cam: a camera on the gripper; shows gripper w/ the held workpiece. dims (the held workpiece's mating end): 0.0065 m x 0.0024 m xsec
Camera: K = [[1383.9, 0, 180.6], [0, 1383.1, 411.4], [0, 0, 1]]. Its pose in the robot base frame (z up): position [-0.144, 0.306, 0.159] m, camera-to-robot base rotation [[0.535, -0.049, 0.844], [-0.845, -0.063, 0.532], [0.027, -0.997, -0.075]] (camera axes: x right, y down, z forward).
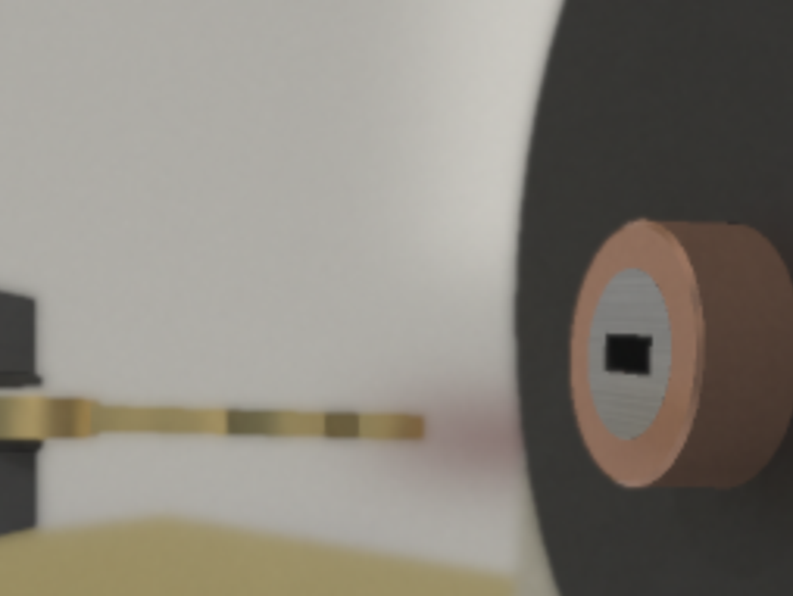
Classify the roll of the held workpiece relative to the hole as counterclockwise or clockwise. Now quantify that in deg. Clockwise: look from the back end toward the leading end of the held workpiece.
Counterclockwise, 4°
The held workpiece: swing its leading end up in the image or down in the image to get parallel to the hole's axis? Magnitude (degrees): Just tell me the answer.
Up, 1°
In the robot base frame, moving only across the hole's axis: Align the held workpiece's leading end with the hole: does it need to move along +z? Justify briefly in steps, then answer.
Move down in the image ≈ -6.0 mm, along [-0.04, -0.04, -1.00]
Move farther from the camera ≈ -15.8 mm, along [0.74, 0.67, -0.06]
z: -6.0 × -1.0 + -15.8 × -0.06 = 6.9 mm
Final answer: Yes
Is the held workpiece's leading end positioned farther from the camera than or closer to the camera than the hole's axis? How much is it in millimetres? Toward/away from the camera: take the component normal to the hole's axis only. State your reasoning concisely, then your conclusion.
Leading end at (424,427), hole at (627,354)
Gap along the axis ≈ 9.7 mm
Pushed straight in, it lands at (534,428)
Its miss has a component of 90.8 px farther from the camera
Scale that way ≈ 5.73 px/mm
Offset = 90.8 / 5.73 = 15.8 mm
Final answer: Farther, 15.8 mm
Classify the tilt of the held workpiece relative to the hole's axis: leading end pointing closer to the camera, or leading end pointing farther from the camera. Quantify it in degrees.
Closer, 12°
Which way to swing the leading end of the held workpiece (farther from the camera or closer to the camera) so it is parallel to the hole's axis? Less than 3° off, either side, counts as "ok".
Farther
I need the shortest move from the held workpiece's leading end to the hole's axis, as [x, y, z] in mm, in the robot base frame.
[-11.5, -10.3, 6.9]
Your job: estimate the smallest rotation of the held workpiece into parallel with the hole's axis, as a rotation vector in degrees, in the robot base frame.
[0, 0, 12]
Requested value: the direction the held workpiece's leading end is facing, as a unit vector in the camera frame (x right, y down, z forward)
[1.00, 0.03, -0.04]
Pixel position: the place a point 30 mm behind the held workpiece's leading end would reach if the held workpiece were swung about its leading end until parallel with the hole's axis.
(63,422)
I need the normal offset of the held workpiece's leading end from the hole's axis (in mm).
16.9 mm
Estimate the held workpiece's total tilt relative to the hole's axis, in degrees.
12°
